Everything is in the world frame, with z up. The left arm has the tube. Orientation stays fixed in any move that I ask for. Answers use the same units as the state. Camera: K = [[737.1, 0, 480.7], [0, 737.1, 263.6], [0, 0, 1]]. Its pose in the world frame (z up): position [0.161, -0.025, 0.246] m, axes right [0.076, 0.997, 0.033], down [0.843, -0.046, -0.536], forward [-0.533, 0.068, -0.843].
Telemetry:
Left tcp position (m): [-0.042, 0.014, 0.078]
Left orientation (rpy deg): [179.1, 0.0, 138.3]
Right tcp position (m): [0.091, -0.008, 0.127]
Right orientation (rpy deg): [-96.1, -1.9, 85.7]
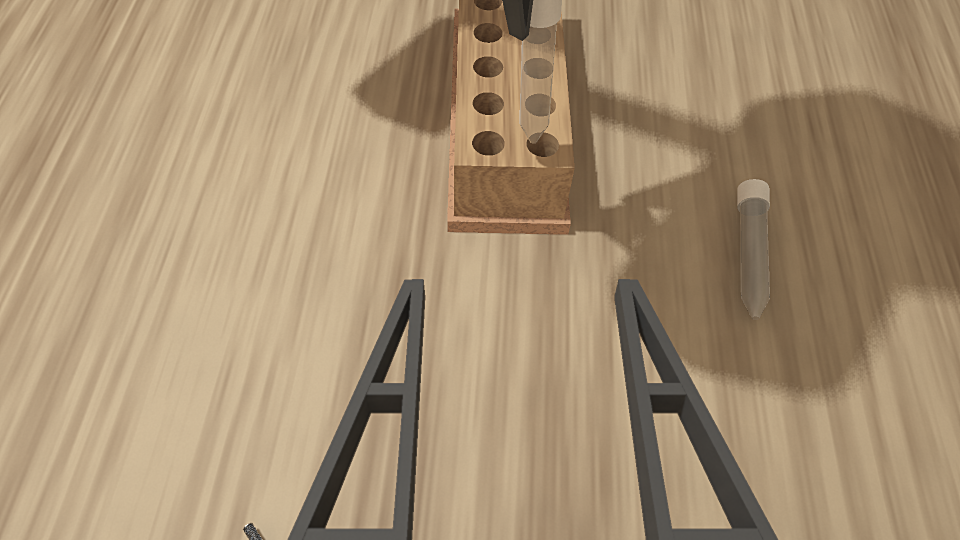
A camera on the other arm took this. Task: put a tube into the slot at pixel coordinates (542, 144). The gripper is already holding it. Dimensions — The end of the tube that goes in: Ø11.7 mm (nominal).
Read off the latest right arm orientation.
[-96.1, -1.9, 85.7]
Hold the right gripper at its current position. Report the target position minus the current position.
[0.000, 0.000, 0.000]
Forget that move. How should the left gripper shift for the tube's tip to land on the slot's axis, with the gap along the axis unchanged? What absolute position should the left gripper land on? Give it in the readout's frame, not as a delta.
[-0.048, 0.020, 0.078]
